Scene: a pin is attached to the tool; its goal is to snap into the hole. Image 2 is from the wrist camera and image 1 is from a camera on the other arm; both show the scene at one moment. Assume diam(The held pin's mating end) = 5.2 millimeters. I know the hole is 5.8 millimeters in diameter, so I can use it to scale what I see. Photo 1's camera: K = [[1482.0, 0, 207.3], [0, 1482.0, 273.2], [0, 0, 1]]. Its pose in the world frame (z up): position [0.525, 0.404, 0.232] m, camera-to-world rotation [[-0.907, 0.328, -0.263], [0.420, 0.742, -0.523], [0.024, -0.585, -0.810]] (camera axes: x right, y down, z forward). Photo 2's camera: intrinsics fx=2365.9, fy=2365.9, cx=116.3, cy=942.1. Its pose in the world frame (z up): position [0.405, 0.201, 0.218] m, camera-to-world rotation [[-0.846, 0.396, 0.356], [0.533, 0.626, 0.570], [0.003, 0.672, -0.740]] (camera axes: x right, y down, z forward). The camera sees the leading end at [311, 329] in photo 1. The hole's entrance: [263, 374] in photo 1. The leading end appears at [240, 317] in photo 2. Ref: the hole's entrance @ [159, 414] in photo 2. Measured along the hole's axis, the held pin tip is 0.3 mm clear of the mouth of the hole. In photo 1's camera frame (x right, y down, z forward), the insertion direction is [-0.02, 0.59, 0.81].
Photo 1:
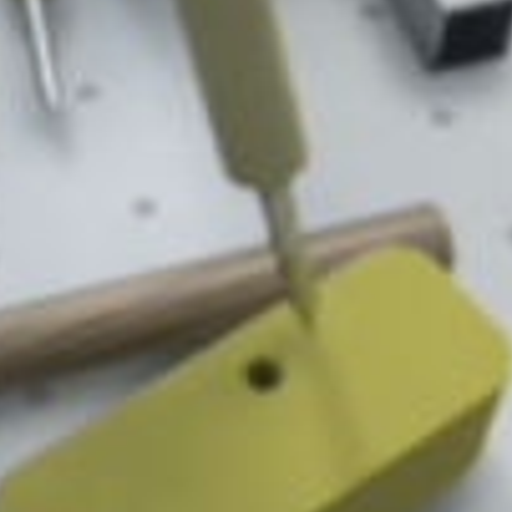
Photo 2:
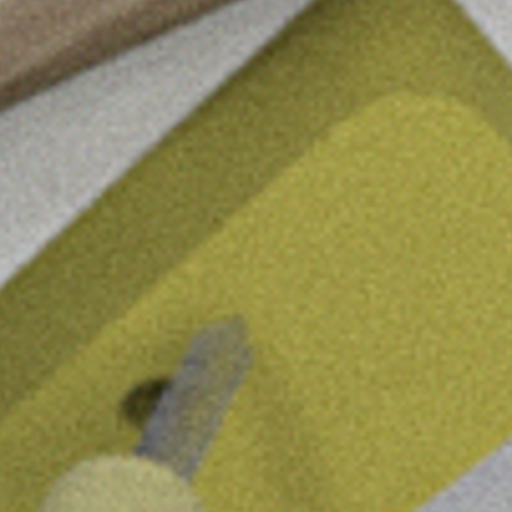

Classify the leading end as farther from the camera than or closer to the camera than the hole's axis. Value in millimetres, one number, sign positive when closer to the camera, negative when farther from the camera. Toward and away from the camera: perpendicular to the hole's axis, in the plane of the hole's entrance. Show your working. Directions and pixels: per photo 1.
Photo 1: leading end at [311, 329], hole at [263, 374]
Photo 2: leading end at [240, 317], hole at [159, 414]
Let g be the gap along the axis, d the offset away from photo 1's camera, and s the offset to the right in photo 1
s ≈ 6.9 mm
In photo 1 it looks 8.2 mm out along the axis: 0.53 g + 0.85 d - 0.02 s = 8.2
In photo 2 it looks -8.0 mm out along the axis: 0.5 g - 0.87 d + 0.04 s = -8.0
Solving: g = 0.2 mm, d = 9.7 mm
Answer: -9.7
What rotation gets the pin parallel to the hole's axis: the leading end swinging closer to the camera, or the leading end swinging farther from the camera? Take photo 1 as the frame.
farther
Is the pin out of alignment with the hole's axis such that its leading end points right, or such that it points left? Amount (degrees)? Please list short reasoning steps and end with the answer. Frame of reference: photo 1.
Leading end at [311, 329]
50 mm back along its center line: [252, 109]
If it were straight, that would be at [340, 128]
The difference has a component of 90.3 px left
At about 7.19 px/mm, that's 90.3 / 7.19 = 12.6 mm
Its tail end leans asin(12.6 / 50) = 15° that way, so its leading end points right
Answer: right, 15 deg
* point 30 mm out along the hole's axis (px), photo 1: [274, 265]
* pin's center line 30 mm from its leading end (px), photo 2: [159, 472]
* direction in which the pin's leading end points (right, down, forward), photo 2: [0.25, -0.60, 0.76]
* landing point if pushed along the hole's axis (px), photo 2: [240, 315]
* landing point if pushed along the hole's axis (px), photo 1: [311, 330]
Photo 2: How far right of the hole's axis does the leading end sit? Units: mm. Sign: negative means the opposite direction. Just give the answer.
7.6
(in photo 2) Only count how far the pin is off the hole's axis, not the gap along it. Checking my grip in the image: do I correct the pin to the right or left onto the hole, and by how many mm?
Left, 7.6 mm
